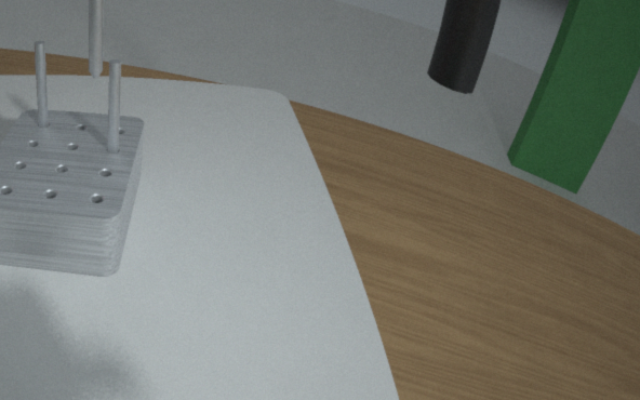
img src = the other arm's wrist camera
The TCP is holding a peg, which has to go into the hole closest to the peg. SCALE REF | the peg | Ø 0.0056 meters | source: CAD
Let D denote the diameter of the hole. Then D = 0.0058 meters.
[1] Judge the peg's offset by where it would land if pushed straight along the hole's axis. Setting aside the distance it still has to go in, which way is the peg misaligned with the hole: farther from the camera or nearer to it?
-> Farther
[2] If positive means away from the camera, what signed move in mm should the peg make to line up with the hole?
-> -4.9 mm
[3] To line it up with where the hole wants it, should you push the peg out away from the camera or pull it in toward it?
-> Pull in
